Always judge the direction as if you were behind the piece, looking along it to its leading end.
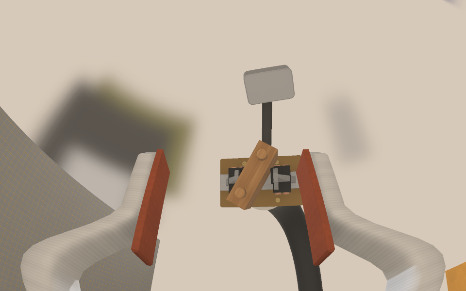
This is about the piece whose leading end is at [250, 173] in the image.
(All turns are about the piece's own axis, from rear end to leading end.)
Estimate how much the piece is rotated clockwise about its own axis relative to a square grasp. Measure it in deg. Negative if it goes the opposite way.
-31
